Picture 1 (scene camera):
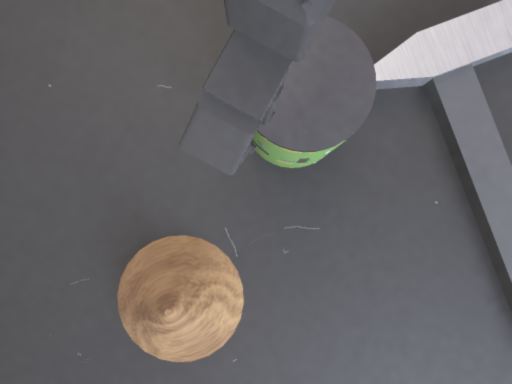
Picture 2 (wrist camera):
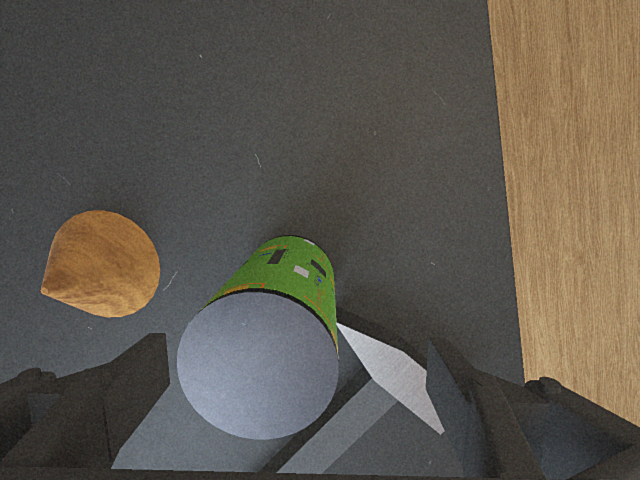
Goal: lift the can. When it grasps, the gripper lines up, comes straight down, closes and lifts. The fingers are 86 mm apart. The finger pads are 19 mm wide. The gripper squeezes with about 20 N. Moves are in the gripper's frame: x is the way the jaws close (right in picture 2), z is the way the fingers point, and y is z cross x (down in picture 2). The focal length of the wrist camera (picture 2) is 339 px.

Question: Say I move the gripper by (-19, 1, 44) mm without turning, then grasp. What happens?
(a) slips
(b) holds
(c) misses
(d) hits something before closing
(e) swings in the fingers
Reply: b

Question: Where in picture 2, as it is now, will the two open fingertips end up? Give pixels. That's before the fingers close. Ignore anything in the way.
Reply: (171, 308) and (357, 311)
